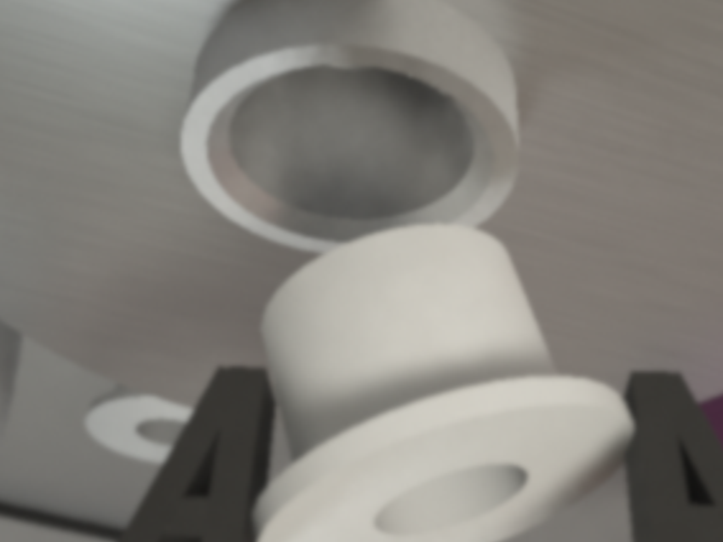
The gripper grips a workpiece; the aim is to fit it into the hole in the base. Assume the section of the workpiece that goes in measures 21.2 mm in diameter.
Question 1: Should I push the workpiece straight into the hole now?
No. Tilt the workpiece's rear end 18° left, pivoting on its leading end. Move the workpiece 4.1 mm left. Then guide it straight in.

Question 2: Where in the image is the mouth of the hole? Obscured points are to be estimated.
(350, 163)

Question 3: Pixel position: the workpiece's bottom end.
(388, 302)

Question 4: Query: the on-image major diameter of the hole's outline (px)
248

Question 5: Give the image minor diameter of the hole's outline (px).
153

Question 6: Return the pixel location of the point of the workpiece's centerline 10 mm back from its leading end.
(423, 411)

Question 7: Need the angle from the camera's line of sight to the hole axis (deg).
52

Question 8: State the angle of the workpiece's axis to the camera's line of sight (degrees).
61

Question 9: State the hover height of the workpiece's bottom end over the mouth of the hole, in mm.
14.4

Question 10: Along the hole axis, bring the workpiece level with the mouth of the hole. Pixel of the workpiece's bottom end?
(394, 165)
